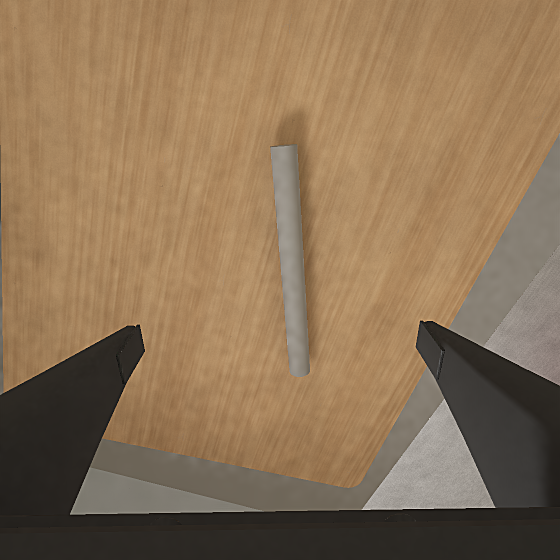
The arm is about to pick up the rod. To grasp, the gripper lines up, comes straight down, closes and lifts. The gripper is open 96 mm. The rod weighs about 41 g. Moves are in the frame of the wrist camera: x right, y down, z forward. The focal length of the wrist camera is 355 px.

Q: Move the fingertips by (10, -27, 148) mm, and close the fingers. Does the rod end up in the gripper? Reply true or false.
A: true
